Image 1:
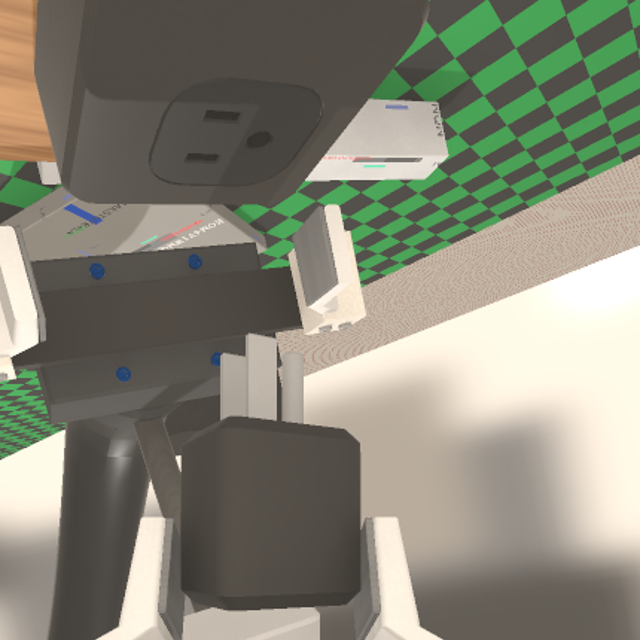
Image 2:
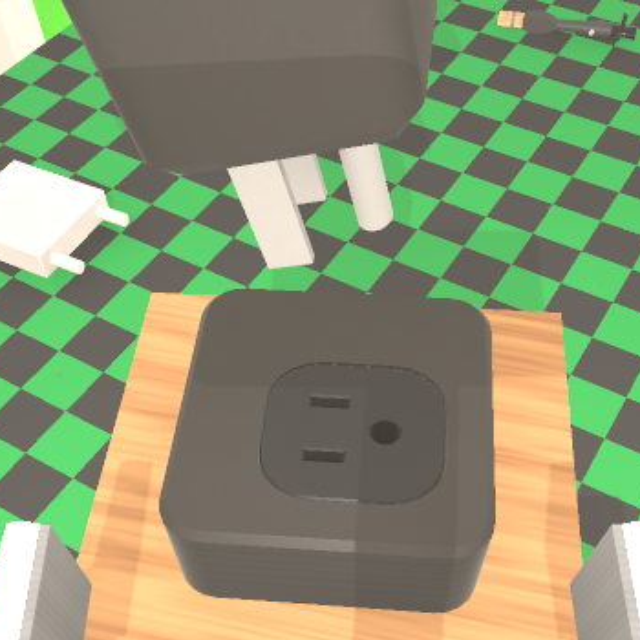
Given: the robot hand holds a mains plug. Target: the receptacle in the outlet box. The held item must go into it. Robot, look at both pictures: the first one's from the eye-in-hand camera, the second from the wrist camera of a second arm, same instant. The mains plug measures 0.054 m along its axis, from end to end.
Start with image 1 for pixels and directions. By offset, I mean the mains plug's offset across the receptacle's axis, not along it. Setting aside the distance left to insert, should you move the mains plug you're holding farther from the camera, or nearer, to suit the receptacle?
Farther
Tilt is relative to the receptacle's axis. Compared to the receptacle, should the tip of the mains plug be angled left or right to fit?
Left.
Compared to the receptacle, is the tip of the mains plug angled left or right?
Right.
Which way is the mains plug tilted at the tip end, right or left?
Right
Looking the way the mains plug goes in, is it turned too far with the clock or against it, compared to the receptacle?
With it
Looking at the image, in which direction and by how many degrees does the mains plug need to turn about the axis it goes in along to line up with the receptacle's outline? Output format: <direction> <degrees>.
counterclockwise 3.0
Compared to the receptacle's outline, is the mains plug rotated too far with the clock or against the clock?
with
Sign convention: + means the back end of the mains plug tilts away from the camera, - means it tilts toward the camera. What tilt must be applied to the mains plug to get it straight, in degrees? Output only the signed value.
+6.7
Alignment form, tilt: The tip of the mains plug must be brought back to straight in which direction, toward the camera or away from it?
The tip must be brought back 6.7° toward the camera.
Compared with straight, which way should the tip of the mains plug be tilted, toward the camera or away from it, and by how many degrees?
Toward the camera, 6.7°
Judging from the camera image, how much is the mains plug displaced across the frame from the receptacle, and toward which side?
3 mm toward the left
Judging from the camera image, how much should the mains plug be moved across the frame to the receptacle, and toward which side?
3 mm toward the right
